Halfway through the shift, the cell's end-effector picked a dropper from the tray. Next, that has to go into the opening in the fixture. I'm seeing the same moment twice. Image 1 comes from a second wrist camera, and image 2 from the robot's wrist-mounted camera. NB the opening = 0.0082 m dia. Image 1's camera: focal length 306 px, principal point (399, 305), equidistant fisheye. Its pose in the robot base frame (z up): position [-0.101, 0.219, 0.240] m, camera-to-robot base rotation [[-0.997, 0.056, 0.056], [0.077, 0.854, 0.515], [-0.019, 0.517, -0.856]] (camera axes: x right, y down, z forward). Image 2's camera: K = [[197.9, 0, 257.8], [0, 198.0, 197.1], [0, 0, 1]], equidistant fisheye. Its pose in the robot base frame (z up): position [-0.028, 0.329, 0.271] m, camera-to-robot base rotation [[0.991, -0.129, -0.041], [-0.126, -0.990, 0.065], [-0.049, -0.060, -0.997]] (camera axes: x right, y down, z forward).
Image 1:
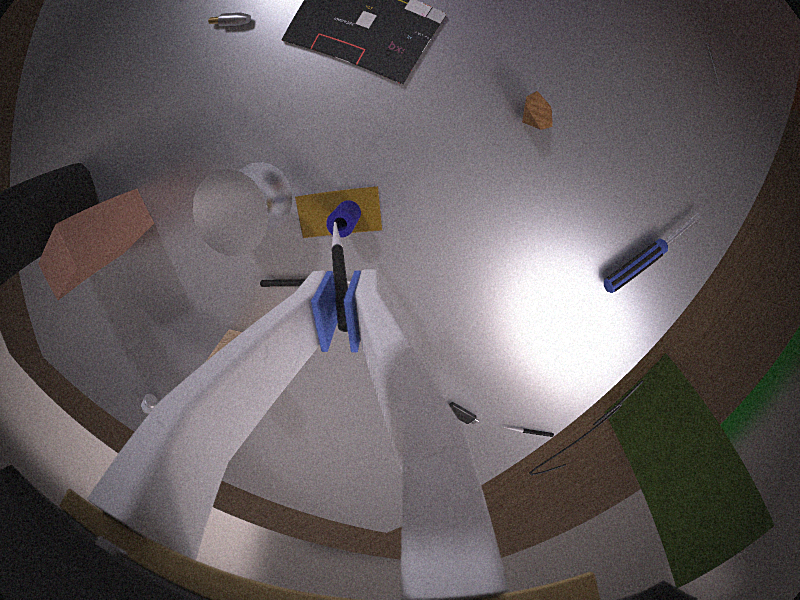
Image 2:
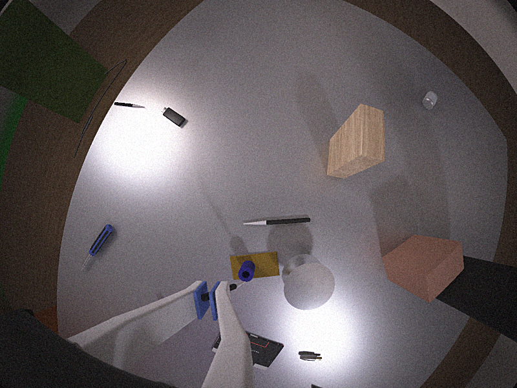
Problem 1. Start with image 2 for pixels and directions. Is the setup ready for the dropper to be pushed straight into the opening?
Not yet. Swing the dropper's back end 17° to the right and 7° away from the viewer, pivoting on its leading end. Move the dropper 1.7 mm to the left and 3.7 mm toward the viewer. Then guide it straight in.
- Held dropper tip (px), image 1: (335, 222)
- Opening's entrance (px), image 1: (340, 224)
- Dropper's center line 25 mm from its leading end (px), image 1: (337, 246)
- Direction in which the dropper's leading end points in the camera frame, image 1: [-0.21, -0.67, 0.71]
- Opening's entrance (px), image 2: (245, 274)
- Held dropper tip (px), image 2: (245, 281)
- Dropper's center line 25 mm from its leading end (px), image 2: (235, 285)
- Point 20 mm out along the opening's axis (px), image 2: (243, 281)
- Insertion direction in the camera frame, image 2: [0.05, 0.06, 1.00]
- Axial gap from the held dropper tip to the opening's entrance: 10.9 mm
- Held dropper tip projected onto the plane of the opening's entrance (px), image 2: (246, 278)
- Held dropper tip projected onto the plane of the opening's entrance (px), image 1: (339, 217)
